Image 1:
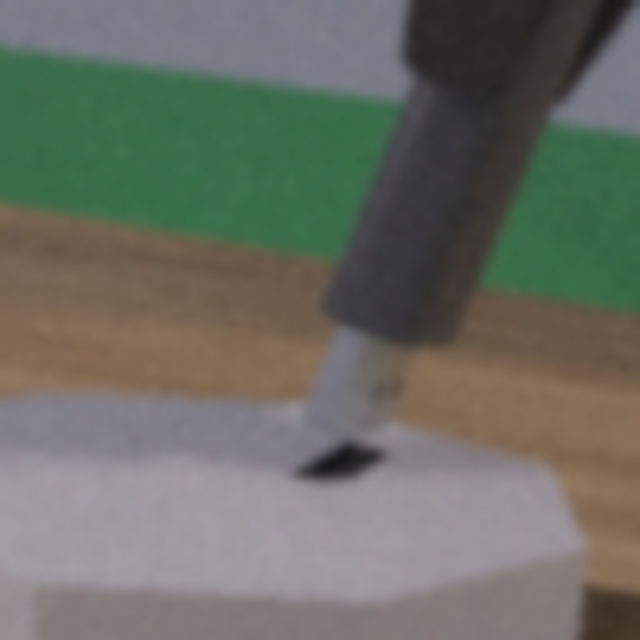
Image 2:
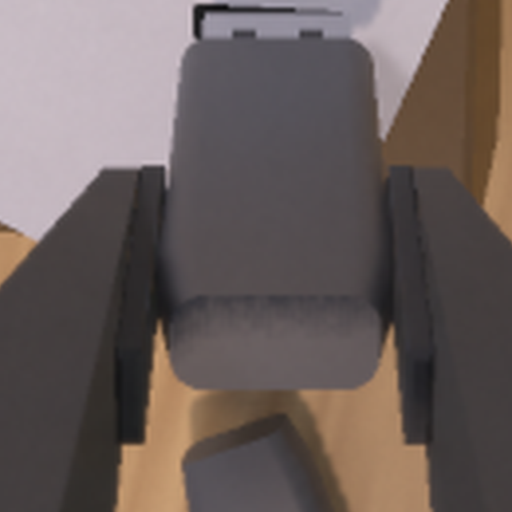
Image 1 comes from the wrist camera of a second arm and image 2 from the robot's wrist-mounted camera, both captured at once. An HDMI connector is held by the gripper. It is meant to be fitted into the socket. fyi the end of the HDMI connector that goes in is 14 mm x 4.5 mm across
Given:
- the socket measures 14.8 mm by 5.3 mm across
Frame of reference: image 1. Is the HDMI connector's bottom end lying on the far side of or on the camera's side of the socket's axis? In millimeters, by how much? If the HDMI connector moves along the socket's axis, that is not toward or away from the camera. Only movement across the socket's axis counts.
far side, 1.6 mm
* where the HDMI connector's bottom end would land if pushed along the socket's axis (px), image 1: (343, 458)
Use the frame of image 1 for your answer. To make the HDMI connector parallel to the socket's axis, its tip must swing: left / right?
right
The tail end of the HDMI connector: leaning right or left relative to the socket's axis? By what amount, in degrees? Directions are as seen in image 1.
right, 17°
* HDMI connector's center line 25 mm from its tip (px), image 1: (458, 155)
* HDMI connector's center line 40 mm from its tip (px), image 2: (275, 278)
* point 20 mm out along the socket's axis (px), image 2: (226, 79)
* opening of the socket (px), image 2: (267, 34)
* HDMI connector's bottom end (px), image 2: (277, 34)
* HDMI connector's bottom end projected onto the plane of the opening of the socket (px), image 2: (282, 28)
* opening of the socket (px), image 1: (344, 463)
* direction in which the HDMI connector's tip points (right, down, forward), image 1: [-0.33, 0.90, 0.28]
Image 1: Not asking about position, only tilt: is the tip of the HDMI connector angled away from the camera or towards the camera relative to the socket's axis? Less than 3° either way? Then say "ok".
towards
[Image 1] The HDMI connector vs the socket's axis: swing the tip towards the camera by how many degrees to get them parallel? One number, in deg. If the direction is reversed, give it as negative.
-5
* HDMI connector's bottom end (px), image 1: (346, 425)
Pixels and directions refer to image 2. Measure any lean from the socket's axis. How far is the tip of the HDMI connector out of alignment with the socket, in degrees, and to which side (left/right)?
9 degrees, left
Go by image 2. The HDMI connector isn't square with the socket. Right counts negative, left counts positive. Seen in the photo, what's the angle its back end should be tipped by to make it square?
9°
